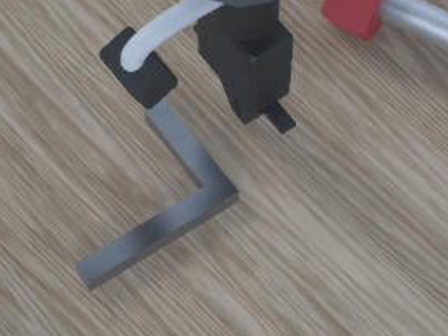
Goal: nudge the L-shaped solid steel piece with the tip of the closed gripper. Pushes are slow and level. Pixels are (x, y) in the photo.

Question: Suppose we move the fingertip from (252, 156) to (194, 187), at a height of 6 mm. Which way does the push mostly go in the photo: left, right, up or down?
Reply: left

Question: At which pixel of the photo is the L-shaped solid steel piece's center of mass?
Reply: (168, 198)

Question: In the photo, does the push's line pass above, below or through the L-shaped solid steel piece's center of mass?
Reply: Through it

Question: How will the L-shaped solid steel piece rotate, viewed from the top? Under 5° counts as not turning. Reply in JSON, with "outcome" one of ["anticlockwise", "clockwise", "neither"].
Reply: {"outcome": "neither"}
